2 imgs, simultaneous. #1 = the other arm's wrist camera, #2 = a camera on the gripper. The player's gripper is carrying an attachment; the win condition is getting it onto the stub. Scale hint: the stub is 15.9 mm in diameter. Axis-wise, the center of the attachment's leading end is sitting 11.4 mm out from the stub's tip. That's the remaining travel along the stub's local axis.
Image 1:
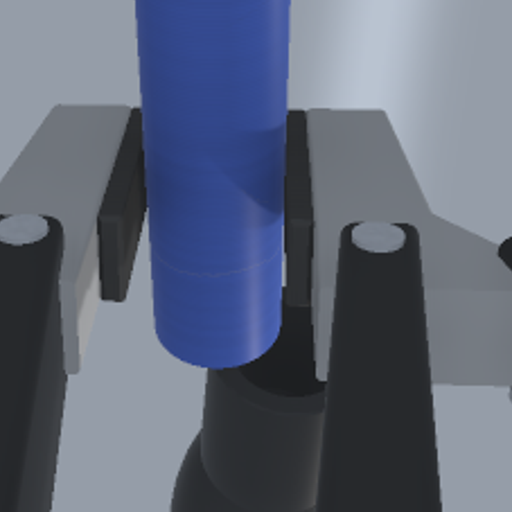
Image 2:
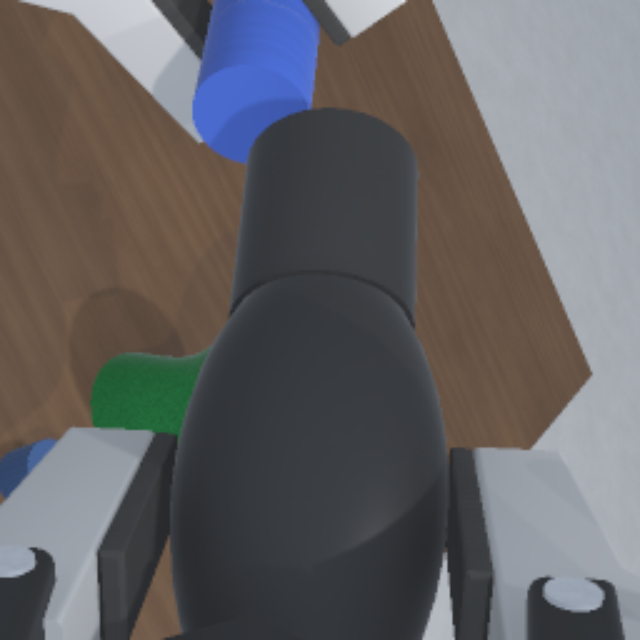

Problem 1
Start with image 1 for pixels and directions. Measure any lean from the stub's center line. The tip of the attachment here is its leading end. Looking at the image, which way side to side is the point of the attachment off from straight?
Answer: Right
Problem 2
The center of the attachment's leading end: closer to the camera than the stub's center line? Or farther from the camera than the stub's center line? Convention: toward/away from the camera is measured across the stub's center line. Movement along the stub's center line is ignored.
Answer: farther
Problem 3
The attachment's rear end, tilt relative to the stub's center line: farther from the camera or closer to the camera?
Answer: farther
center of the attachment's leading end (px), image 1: (289, 346)
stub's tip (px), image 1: (217, 320)
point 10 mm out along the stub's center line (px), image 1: (218, 375)
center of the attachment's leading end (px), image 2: (332, 170)
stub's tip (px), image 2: (250, 116)
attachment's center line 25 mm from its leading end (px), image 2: (321, 330)
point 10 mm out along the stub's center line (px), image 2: (243, 164)
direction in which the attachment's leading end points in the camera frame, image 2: [0.06, -0.87, 0.50]
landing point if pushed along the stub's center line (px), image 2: (337, 115)
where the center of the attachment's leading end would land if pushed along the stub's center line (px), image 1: (291, 285)
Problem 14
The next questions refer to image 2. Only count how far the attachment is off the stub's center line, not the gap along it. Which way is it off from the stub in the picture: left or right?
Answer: Right
